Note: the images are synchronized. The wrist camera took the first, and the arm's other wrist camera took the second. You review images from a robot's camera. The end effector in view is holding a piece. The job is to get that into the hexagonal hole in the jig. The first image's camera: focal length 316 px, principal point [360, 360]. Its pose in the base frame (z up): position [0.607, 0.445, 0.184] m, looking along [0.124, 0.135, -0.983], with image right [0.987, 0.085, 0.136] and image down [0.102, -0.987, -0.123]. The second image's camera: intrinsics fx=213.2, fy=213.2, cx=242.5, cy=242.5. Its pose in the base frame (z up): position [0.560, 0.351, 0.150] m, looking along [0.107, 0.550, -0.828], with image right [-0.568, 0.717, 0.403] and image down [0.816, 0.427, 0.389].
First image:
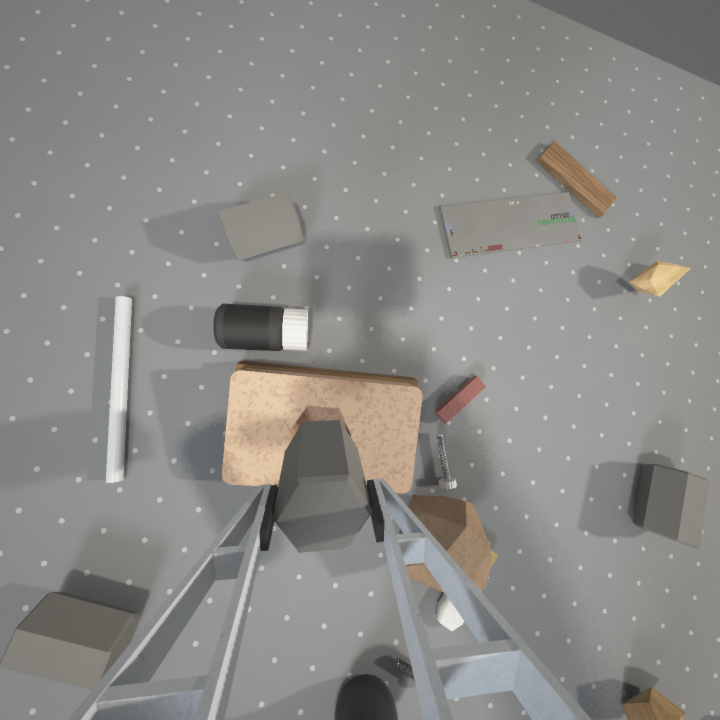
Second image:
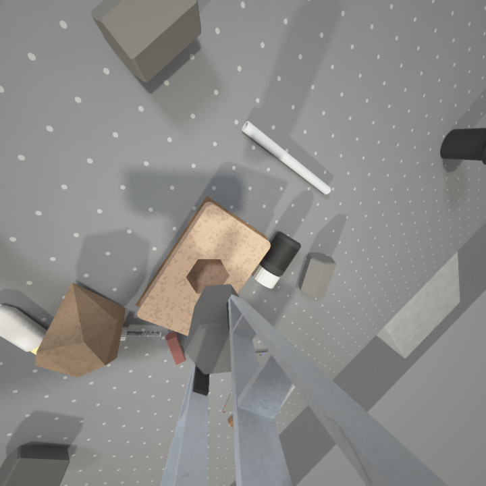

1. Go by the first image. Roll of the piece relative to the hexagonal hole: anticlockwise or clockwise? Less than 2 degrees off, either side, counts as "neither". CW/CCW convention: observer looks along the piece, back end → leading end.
Anticlockwise

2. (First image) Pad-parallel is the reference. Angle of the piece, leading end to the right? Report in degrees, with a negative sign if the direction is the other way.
-1

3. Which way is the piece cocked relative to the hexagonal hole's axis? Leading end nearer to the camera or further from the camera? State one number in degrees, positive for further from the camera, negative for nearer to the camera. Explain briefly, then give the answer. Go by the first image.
If it were straight, the piece would be seen about 19° from end-on
It's seen about 29° from end-on
Its back end leans 29 - 19 = 10° further from the camera, so its leading end points nearer to the camera
So: -10

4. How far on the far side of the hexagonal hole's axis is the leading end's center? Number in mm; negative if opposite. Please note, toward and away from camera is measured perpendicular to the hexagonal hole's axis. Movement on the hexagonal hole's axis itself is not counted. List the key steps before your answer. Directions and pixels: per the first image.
The first image: leading end at [321, 448], hexagonal hole at [320, 433]
The second image: leading end at [219, 303], hexagonal hole at [208, 276]
Let g be the gap along the axis, d the offset away from the first image's camera, and s the offset to the right in the first image
s ≈ 0.5 mm
In the first image it looks 5.7 mm out along the axis: 0.28 g + 0.96 d - 0.01 s = 5.7
In the second image it looks 17.1 mm out along the axis: 0.46 g - 0.58 d + 0.67 s = 17.1
Solving: g = 32.1 mm, d = -3.4 mm
So: -3.4
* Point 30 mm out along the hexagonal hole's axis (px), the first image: [320, 454]
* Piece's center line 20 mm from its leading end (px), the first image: [322, 477]
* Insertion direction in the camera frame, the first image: [-0.12, -0.06, 0.99]
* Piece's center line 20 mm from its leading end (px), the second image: [219, 323]
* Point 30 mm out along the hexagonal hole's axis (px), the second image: [214, 298]
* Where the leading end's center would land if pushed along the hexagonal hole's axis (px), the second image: [212, 278]
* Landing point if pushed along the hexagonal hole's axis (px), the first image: [321, 426]

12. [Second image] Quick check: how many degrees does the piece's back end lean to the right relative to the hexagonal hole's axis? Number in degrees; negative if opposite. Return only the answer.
-8

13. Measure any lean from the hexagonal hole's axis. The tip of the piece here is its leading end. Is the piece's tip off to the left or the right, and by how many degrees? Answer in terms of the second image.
The right, 8°
